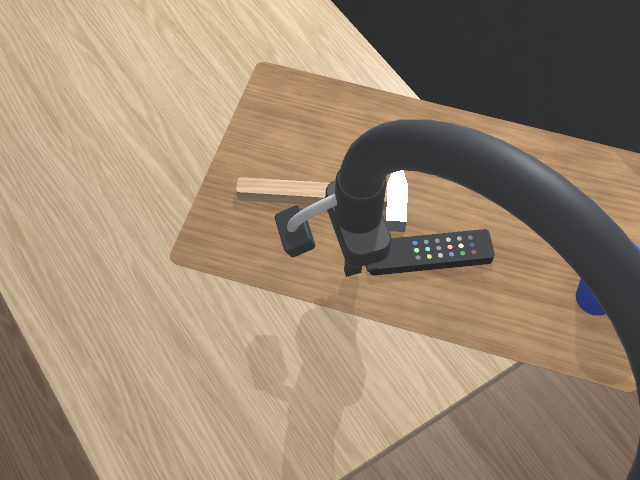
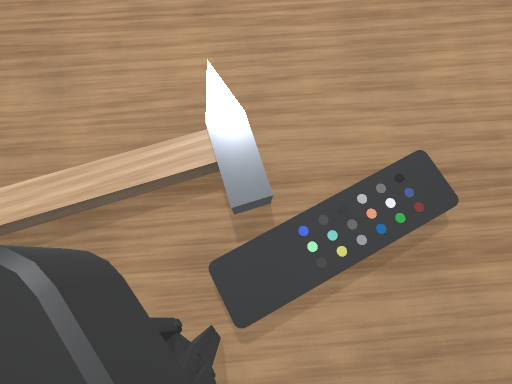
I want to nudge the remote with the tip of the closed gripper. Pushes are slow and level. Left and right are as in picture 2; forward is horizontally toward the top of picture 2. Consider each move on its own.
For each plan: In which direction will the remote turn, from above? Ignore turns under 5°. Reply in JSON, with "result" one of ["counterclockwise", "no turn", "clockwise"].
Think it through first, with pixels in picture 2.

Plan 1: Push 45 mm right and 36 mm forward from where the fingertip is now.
Center of mass: (333, 233)
Path: (202, 342) to (270, 285)
Looking along the push, its line passes 1 mm left of the center of mass.
That leaves almost no lever to turn it.
Answer: {"result": "no turn"}

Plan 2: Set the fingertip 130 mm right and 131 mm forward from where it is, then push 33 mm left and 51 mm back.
Center of mass: (333, 233)
Path: (379, 154) to (341, 221)
The line of the push goes through the center of mass.
The fingertip meets that side 61° from head-on, so it slides along it, and the force ends up left of the center of mass.
That turns it clockwise.
Answer: {"result": "clockwise"}
